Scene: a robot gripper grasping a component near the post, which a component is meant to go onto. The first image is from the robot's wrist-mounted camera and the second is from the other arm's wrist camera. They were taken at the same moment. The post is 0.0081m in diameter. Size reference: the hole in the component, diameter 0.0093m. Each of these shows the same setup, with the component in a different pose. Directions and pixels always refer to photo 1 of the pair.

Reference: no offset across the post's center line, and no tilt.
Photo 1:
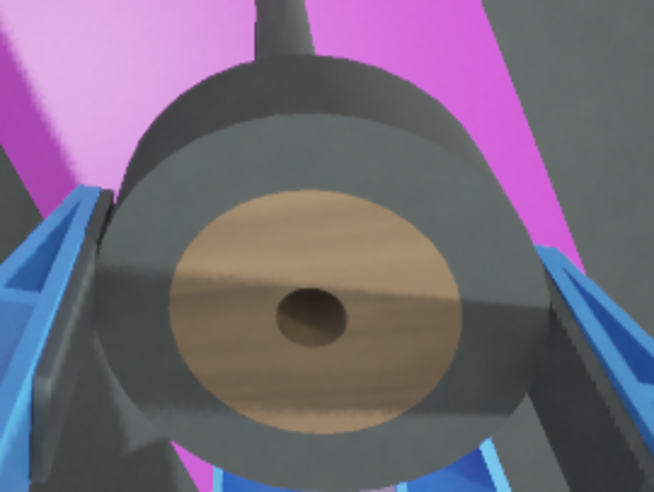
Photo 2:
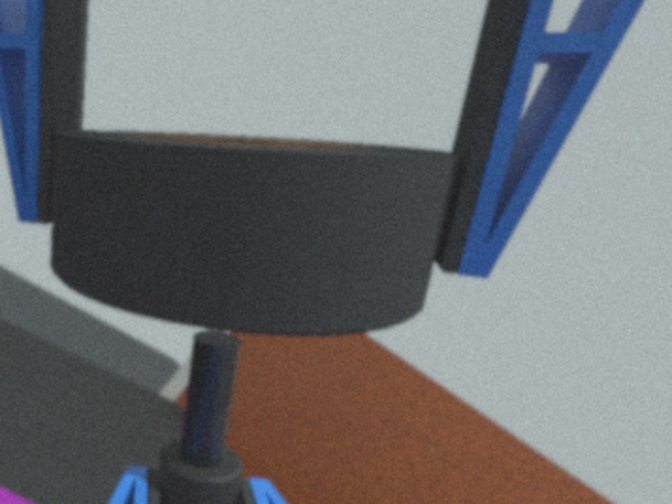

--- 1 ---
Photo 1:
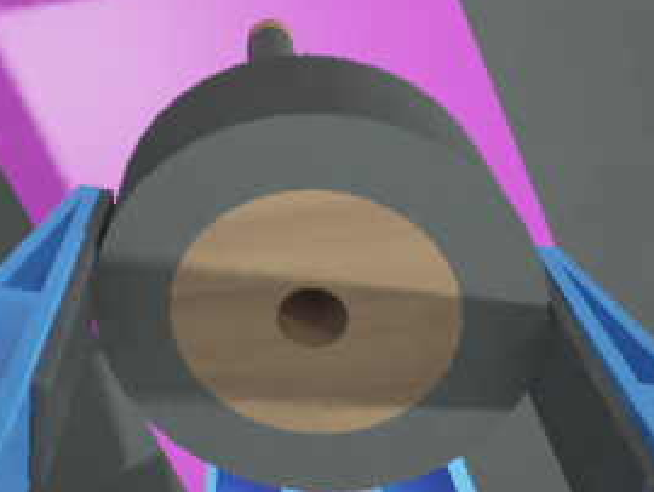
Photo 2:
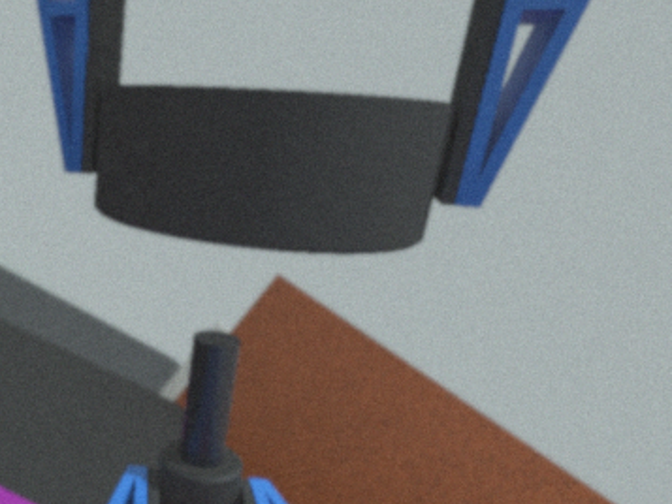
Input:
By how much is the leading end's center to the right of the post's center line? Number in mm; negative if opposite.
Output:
3.7
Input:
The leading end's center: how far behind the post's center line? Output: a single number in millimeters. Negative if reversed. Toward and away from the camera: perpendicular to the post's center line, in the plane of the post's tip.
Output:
-17.7
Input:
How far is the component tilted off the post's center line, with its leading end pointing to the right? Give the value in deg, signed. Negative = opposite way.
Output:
-0.9
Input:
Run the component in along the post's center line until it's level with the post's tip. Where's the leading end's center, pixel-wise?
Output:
(295, 170)
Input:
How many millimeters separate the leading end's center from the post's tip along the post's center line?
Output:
18.4 mm

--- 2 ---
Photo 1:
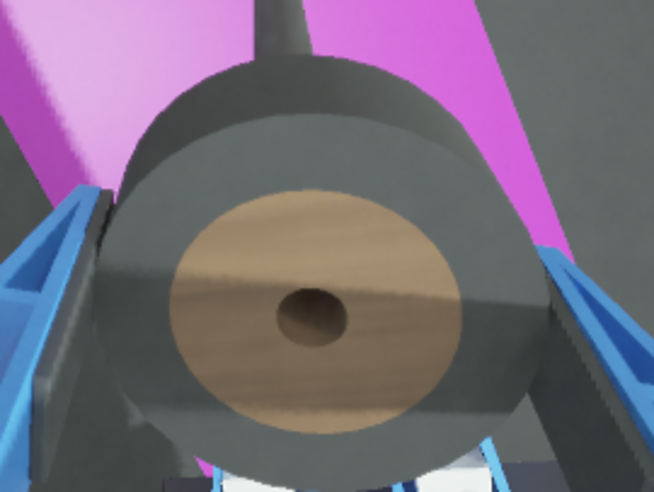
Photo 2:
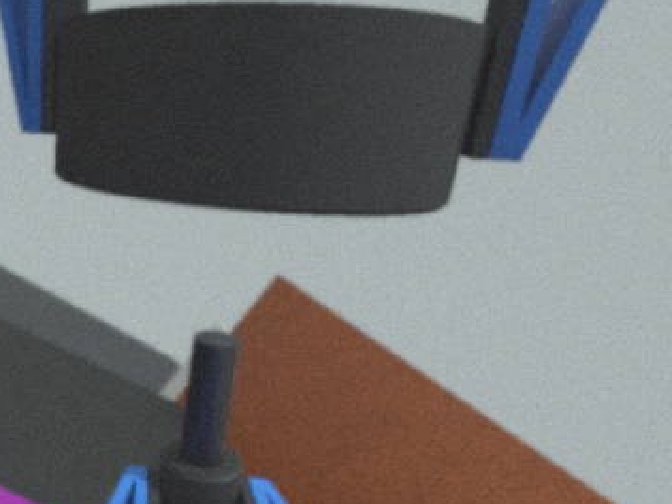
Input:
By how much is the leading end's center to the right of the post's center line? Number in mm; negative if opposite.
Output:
0.1
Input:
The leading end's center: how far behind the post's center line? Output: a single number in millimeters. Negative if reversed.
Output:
-0.2
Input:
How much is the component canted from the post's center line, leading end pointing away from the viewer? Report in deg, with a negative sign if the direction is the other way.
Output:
0.0
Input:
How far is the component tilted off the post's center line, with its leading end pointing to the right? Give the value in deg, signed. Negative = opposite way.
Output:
-0.3
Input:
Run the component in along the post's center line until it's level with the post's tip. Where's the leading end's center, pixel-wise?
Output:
(293, 151)
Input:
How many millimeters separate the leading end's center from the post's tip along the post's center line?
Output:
26.1 mm
